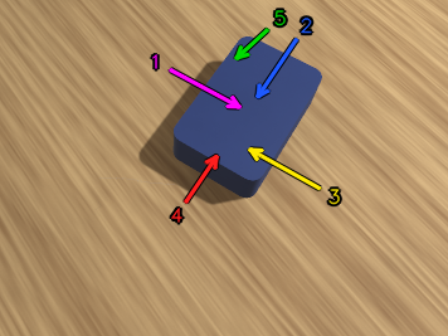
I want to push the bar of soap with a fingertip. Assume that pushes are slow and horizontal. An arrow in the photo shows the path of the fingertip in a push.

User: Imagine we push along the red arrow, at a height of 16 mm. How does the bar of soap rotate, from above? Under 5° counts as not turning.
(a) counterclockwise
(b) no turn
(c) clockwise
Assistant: b
